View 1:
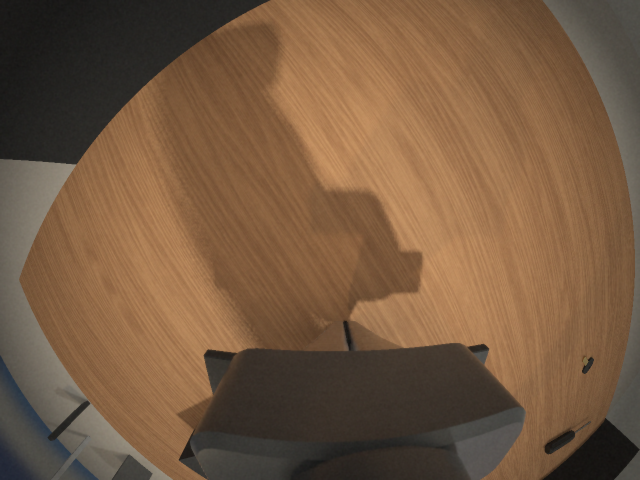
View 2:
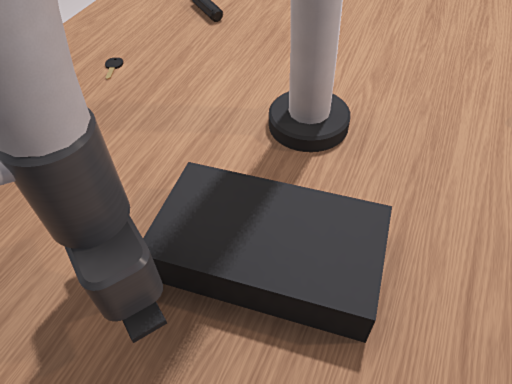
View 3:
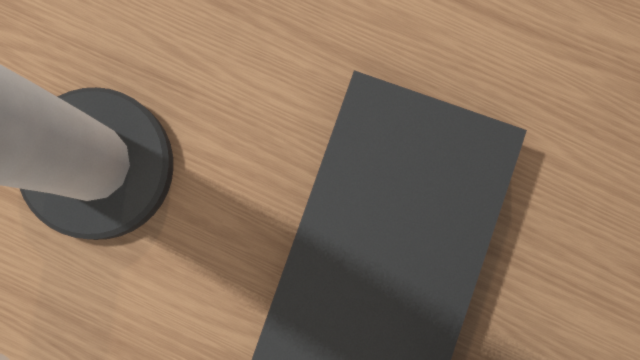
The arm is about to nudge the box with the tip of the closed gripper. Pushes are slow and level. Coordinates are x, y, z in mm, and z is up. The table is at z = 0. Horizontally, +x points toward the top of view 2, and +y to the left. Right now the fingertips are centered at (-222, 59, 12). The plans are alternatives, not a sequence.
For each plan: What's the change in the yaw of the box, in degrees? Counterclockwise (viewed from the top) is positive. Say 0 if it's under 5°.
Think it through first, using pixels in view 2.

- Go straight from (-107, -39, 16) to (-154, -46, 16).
Center of mass: (267, 242)
Path: (254, 179) to (262, 218)
The line of the push goes through the center of mass.
That leaves almost no lever to turn it.
Answer: 0

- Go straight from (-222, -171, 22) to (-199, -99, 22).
Center of mass: (267, 242)
Path: (426, 282) to (328, 257)
Looking along the push, its line passes 1 mm left of the center of mass.
That leaves almost no lever to turn it.
Answer: 0
